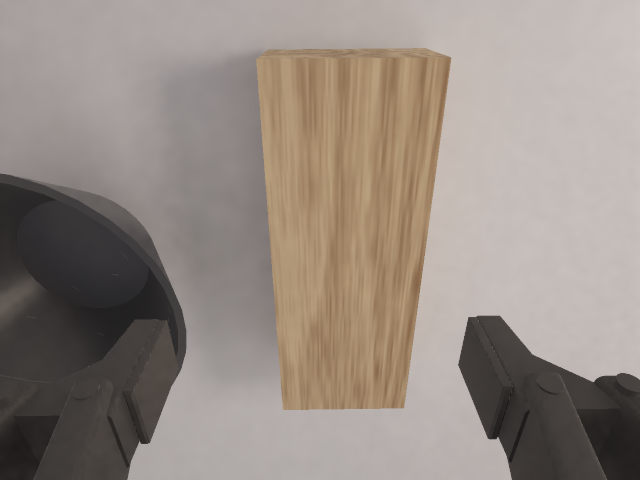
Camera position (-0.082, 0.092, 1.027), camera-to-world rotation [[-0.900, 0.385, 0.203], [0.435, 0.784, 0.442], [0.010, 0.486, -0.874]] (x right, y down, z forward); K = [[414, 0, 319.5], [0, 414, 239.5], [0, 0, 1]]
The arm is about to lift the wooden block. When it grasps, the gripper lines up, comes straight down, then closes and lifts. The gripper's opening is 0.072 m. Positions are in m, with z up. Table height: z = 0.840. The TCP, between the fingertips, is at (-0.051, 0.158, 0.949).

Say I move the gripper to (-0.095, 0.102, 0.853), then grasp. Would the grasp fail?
Yes.

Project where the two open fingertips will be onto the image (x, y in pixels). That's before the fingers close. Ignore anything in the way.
(260, 19) and (453, 18)

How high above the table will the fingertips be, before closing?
0.013 m

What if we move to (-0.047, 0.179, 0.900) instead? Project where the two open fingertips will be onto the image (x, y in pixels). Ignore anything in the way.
(237, 292) and (427, 290)

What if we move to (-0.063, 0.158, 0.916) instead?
(237, 255) and (466, 253)

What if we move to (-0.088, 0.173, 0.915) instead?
(331, 261) and (556, 259)

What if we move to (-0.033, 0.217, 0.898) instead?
(255, 366) and (423, 364)

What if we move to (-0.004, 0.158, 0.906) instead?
(103, 302) and (301, 299)
